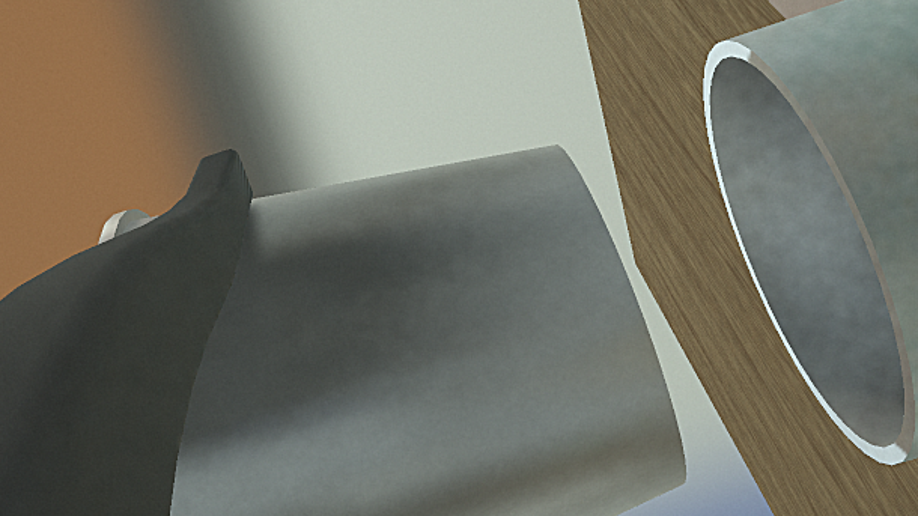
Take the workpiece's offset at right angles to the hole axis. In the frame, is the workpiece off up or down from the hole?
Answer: down
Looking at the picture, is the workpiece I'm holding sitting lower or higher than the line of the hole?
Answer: lower
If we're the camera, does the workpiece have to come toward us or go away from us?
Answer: toward us
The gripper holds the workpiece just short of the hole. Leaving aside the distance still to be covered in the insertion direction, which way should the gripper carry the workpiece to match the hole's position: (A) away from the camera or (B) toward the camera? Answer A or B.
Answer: B
